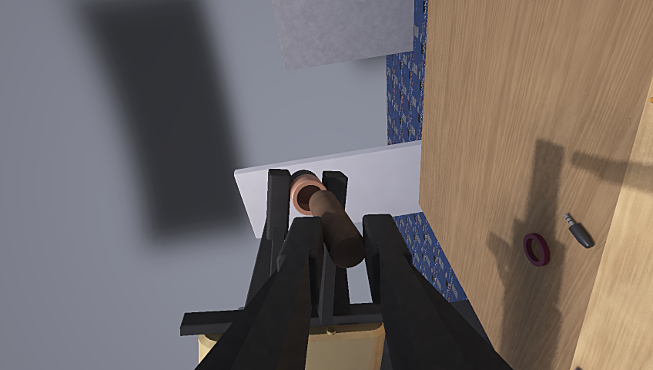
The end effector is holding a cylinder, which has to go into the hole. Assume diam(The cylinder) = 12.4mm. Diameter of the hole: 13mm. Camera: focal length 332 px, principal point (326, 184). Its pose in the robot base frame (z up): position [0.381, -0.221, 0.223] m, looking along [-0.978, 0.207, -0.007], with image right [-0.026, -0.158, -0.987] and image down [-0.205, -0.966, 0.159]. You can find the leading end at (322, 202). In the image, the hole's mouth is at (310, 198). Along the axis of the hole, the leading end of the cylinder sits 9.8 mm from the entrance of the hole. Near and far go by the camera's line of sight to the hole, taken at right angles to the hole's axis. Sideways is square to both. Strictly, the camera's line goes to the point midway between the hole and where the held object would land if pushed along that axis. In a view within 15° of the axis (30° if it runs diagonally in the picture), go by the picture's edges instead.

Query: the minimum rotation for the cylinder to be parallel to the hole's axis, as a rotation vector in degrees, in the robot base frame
[1, 0, 3]

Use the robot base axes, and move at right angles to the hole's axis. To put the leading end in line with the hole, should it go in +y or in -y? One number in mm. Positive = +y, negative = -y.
-0.4

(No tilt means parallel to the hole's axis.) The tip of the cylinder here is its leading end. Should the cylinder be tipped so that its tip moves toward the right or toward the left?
Its tip should move toward the left.

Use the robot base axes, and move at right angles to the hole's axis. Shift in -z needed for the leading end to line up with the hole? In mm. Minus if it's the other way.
-3.8

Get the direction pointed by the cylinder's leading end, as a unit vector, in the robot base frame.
[-0.84, 0.52, 0.15]

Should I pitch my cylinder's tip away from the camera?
Yes.

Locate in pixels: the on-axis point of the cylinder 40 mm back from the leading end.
(345, 245)

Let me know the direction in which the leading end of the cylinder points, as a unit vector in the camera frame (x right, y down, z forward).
[-0.21, -0.31, 0.93]

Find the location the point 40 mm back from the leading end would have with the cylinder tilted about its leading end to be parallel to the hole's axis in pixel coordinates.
(346, 238)

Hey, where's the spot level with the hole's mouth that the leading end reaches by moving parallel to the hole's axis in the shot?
(318, 196)
